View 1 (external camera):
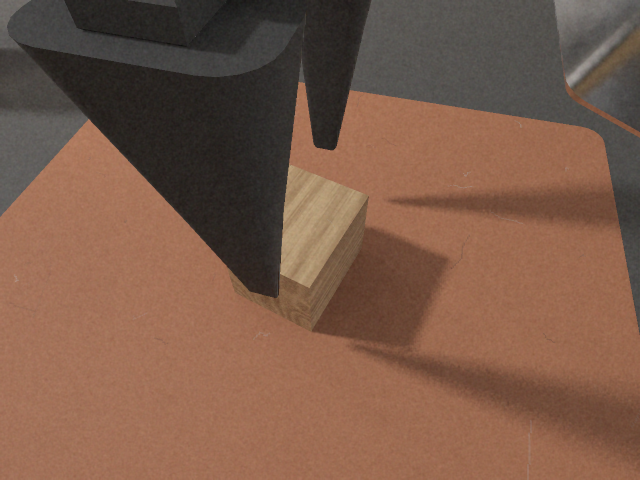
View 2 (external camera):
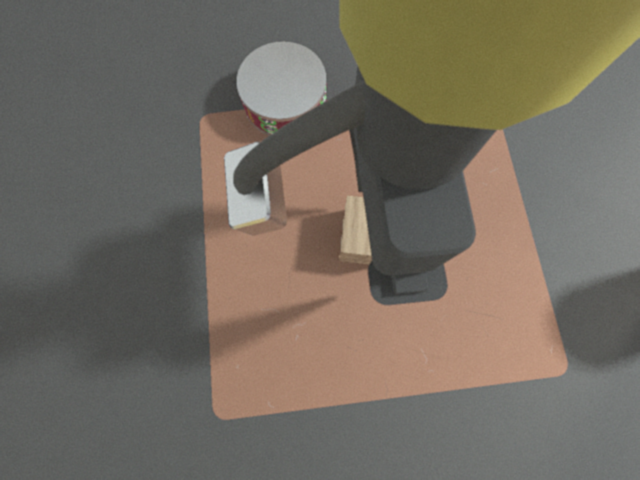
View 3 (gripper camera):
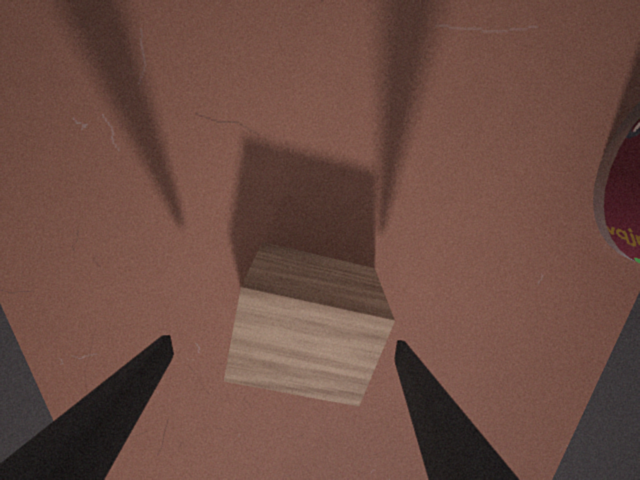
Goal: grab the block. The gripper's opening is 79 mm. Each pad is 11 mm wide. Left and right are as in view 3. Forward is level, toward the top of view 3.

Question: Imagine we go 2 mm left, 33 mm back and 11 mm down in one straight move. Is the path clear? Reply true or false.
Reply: true
